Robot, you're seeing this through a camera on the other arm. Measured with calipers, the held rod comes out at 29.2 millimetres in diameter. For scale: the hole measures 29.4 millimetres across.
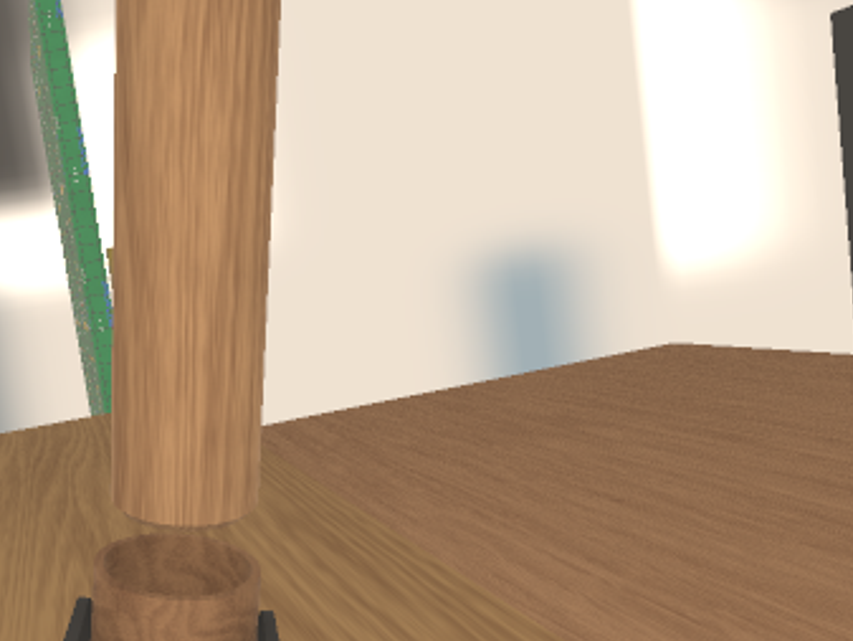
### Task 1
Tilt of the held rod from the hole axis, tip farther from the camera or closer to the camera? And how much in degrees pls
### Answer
farther, 4°

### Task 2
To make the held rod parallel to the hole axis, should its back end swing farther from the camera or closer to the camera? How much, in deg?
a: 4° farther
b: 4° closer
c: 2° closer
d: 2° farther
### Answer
a

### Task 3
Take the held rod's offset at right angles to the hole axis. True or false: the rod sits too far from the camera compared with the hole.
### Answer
True

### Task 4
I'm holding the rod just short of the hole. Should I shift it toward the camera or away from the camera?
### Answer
I should shift it toward the camera.

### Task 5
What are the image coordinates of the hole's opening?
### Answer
x=177, y=563

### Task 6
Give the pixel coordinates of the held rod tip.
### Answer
x=184, y=504

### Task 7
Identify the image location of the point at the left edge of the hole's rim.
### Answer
x=103, y=558

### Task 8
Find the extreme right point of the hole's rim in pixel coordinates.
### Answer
x=251, y=568

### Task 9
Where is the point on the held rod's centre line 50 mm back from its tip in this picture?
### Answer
x=191, y=251

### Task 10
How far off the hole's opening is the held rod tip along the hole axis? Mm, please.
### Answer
11.3 mm

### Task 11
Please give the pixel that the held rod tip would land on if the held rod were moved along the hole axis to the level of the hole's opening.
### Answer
x=180, y=559
